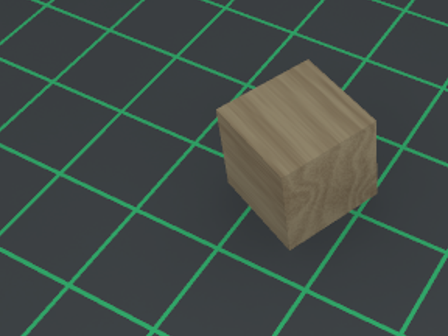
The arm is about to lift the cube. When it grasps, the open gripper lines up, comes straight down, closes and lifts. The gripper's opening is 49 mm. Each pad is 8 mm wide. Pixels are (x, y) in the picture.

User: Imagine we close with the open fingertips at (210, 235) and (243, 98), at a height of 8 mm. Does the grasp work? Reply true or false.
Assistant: false
